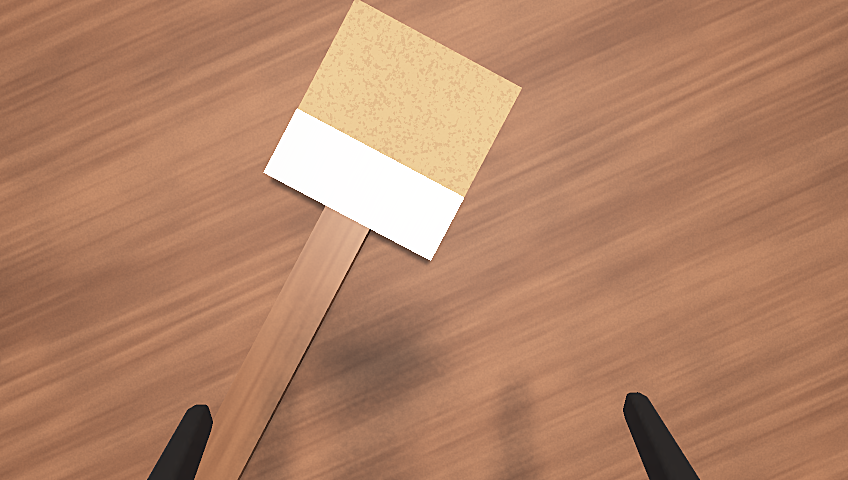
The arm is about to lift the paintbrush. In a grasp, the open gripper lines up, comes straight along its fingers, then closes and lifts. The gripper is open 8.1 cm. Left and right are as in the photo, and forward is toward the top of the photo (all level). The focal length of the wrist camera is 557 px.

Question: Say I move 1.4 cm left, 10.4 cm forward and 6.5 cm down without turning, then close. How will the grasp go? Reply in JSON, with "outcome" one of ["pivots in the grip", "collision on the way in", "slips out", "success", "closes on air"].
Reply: {"outcome": "closes on air"}

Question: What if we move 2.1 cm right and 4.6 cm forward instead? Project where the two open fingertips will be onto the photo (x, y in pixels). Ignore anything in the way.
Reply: (318, 179) and (734, 170)

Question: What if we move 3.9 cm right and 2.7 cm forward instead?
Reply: (409, 275) and (821, 265)

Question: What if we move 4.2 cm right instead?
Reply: (424, 413) and (833, 401)

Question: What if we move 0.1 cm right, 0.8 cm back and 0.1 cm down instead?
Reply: (216, 455) and (626, 443)
